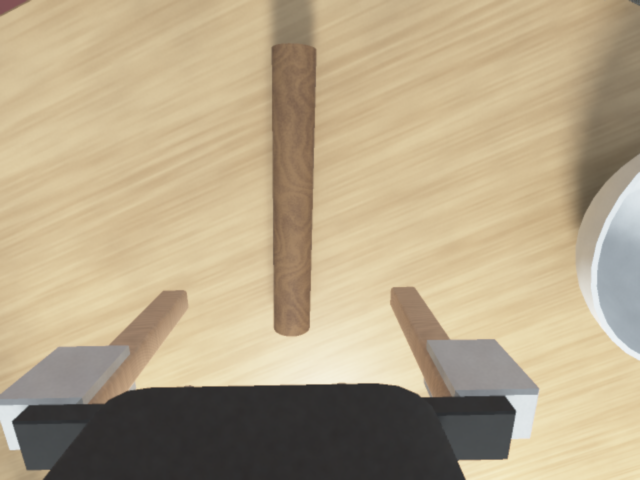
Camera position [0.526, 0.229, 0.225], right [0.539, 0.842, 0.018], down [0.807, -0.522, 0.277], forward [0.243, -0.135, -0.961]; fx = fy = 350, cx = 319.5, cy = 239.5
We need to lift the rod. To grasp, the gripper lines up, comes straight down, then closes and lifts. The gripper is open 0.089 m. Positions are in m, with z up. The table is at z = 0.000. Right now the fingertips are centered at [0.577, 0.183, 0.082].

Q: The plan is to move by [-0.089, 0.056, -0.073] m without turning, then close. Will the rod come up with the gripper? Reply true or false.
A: true

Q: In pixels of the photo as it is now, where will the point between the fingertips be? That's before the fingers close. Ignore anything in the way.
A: [292, 68]

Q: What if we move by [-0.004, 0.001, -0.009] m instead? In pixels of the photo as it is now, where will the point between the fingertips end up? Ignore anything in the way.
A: [287, 280]

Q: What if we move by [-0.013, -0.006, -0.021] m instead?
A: [268, 263]

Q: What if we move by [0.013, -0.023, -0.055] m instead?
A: [275, 292]

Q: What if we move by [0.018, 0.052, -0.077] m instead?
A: [378, 226]

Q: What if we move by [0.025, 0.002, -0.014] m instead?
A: [323, 320]

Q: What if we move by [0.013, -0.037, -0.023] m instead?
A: [248, 332]

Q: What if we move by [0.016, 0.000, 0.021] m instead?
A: [309, 351]
